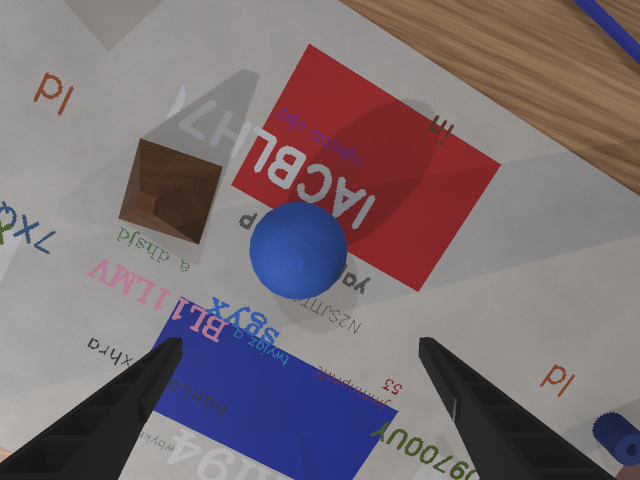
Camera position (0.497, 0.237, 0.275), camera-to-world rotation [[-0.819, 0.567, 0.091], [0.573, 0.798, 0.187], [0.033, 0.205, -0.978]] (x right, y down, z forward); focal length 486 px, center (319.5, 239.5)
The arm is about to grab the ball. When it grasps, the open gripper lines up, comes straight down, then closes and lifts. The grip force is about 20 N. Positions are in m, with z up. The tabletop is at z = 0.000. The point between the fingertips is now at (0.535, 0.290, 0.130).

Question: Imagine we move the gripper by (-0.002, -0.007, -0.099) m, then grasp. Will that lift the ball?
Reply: Yes.

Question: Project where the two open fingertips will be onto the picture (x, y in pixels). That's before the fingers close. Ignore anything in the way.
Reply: (224, 252) and (370, 253)

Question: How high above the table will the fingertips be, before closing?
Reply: 0.031 m
